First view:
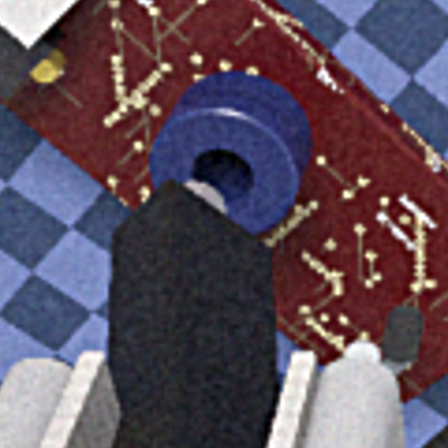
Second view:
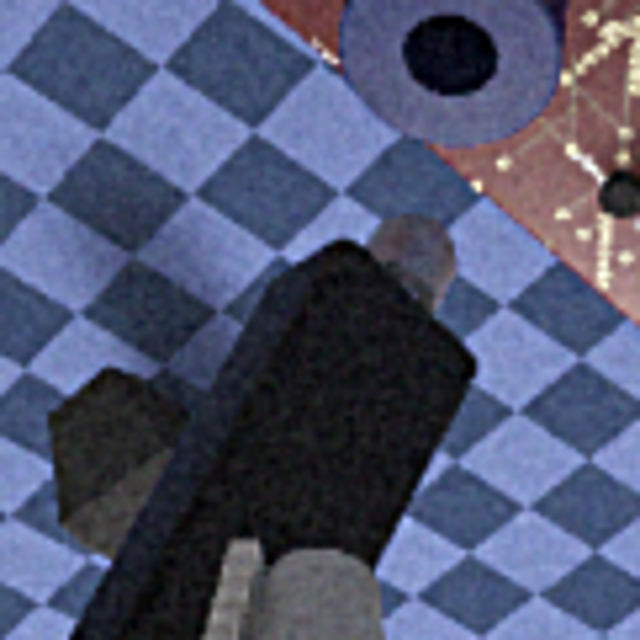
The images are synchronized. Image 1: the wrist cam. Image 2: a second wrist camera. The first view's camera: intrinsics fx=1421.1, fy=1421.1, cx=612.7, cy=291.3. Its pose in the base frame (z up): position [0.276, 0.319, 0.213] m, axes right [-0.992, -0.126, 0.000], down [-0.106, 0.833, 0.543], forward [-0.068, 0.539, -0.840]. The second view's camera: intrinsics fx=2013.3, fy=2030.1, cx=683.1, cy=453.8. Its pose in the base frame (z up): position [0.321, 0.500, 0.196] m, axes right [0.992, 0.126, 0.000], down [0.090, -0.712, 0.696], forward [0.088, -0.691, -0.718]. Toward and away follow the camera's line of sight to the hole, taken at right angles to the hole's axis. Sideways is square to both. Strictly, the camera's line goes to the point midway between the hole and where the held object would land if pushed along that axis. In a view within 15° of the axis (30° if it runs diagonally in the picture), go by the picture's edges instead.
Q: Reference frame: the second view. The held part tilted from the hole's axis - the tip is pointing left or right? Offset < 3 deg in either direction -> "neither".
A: right
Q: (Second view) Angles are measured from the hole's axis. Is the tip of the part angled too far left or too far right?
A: Too far right
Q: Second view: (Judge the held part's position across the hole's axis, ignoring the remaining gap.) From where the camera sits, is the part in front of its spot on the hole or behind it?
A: behind
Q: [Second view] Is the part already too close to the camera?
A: No
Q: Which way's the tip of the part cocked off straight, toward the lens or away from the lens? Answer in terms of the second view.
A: Toward
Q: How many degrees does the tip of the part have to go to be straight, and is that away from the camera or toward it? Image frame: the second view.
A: 4°, away from the camera
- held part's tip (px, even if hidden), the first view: (192, 202)
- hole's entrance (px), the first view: (222, 176)
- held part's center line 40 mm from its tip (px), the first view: (194, 408)
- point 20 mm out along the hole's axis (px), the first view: (181, 260)
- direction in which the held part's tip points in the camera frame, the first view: [-0.25, -0.51, 0.82]
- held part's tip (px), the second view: (421, 240)
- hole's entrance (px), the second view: (450, 55)
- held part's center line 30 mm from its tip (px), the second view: (269, 519)
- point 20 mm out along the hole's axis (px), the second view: (427, 207)
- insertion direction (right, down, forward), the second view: [0.00, -0.70, 0.72]
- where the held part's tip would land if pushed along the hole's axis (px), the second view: (440, 114)
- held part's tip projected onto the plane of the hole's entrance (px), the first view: (226, 135)
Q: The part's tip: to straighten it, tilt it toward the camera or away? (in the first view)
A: Toward, by 8°.
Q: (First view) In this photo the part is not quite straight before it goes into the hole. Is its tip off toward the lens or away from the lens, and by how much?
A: Away from the lens, 8°
